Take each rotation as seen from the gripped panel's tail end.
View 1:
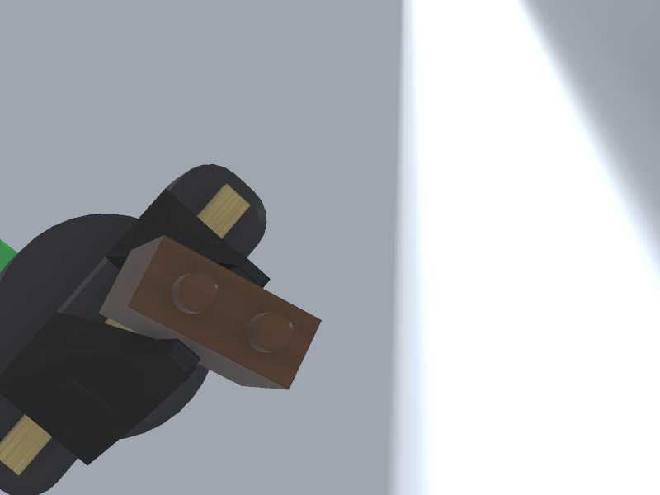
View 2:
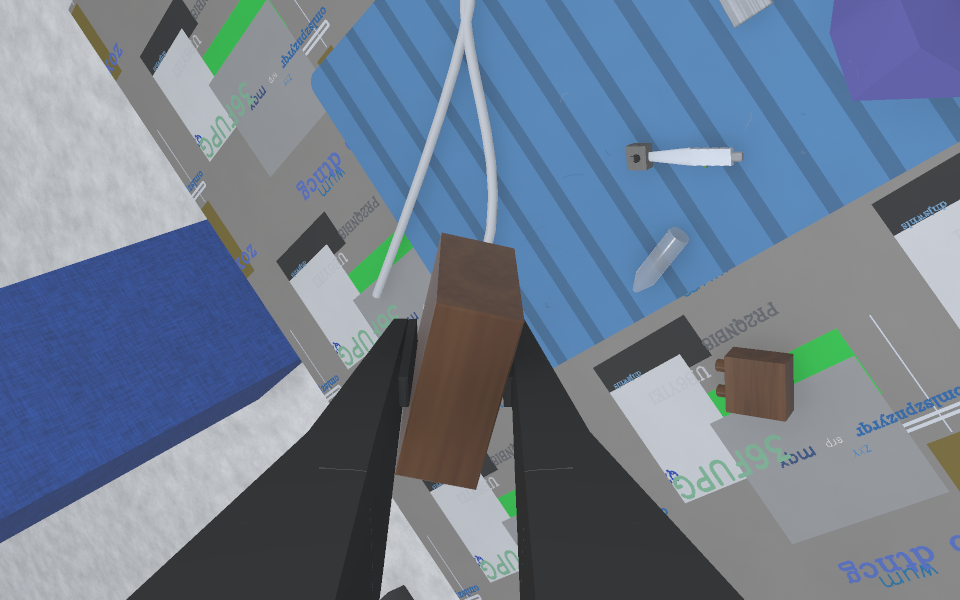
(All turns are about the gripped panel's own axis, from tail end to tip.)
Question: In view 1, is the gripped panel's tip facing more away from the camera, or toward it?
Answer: toward
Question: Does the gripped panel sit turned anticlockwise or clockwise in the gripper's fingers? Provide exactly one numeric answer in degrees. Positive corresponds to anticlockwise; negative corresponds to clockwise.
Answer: -14
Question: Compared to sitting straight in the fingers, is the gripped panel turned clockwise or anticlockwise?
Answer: clockwise
